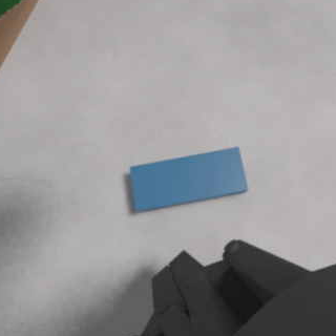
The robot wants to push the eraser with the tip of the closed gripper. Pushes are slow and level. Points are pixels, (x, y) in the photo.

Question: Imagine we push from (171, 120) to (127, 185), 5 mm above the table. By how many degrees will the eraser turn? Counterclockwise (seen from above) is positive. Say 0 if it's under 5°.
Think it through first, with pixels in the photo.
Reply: In the photo, it goes mostly down.
The center of mass is at (188, 180).
The push's line passes left of the center of mass.
Pushing down, left of the center of mass, turns it counterclockwise.
Answer: 32
